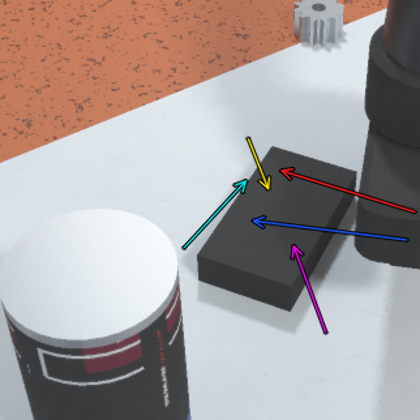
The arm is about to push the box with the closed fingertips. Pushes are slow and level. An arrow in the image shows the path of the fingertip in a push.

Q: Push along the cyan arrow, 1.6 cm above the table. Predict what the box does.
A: It slides along with almost no turn.
